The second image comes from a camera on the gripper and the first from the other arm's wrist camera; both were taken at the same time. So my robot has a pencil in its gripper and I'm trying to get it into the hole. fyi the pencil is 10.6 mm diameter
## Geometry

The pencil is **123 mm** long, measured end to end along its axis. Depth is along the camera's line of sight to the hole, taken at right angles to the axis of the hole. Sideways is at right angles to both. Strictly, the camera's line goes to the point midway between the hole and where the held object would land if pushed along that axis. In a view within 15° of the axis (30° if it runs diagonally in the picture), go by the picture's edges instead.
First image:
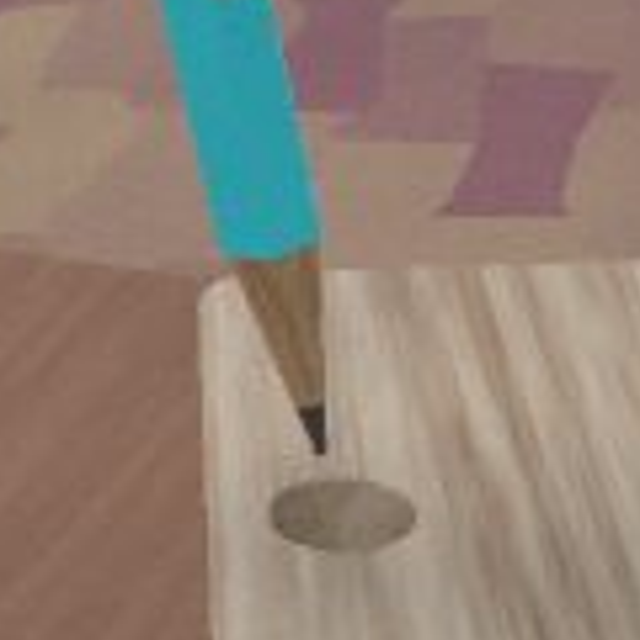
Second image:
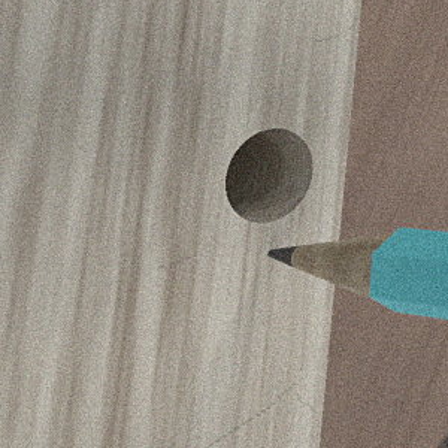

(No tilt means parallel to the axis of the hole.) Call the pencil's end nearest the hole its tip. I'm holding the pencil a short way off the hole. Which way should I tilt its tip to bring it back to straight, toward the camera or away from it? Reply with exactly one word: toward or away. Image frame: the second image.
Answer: away

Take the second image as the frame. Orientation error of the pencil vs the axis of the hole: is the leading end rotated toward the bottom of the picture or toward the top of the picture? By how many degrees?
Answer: down, 4°

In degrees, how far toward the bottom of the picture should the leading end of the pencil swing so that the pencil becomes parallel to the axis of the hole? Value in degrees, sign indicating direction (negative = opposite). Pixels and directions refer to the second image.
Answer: -4

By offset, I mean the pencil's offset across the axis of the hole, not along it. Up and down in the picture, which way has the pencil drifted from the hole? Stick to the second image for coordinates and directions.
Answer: Down

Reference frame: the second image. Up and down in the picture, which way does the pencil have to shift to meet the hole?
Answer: Up
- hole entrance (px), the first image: (341, 514)
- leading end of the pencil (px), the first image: (321, 453)
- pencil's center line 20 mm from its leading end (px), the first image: (279, 274)
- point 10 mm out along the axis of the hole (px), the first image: (338, 420)
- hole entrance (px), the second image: (270, 175)
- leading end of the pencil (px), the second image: (270, 253)
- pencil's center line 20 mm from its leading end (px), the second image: (372, 266)
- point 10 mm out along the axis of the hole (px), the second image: (309, 181)
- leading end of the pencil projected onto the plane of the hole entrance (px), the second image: (269, 253)
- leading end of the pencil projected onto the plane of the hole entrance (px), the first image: (321, 455)

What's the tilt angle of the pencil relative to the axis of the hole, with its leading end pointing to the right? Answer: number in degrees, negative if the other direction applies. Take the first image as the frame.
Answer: +9

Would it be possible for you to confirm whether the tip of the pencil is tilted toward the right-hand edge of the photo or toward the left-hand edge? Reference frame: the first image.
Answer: It is tilted toward the right-hand edge.

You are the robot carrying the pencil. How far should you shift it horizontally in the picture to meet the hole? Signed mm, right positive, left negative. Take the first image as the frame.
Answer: +1.6 mm

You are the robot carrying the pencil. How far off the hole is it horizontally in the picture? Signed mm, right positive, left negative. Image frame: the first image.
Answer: -1.6 mm
